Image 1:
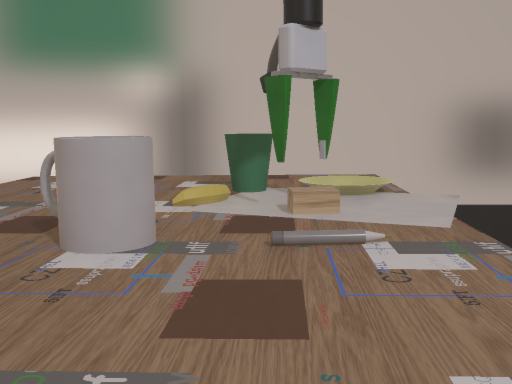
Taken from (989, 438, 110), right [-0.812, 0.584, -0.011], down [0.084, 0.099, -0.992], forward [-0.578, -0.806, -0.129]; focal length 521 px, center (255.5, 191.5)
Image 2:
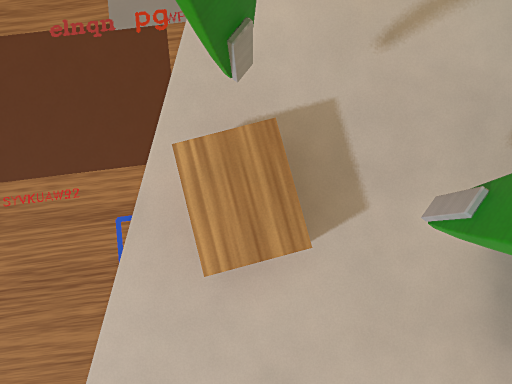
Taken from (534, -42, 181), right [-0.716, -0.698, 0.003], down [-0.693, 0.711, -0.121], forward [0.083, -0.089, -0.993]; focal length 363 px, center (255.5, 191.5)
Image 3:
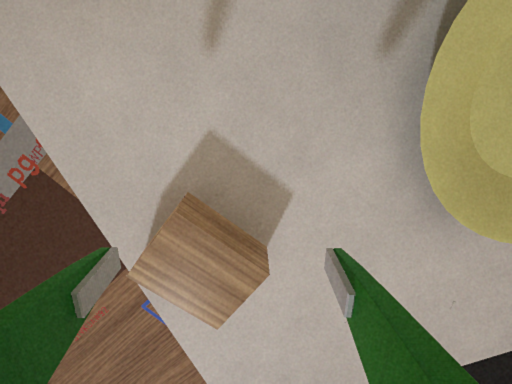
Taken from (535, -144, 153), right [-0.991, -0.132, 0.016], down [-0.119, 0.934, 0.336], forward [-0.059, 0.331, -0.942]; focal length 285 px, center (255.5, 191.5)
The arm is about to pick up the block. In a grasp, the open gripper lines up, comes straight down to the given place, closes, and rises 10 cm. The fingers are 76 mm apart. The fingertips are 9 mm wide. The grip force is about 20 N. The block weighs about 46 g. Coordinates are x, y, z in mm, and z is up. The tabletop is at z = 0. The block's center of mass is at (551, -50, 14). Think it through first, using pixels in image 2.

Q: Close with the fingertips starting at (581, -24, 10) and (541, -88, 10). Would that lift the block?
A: Open fingertips: (156, 194) and (311, 156)
Their height above the table: 10 mm
Way in: clear.
The fingers overlap it by 18 mm from their tips.
Width at the pads: 46 mm
Once gripped, the pads press on it head-on.
Weight: about 46 g
Center of mass: (242, 198), 12 mm horizontally from the middle of where it's gripped
The pads can hold that.
Answer: Yes
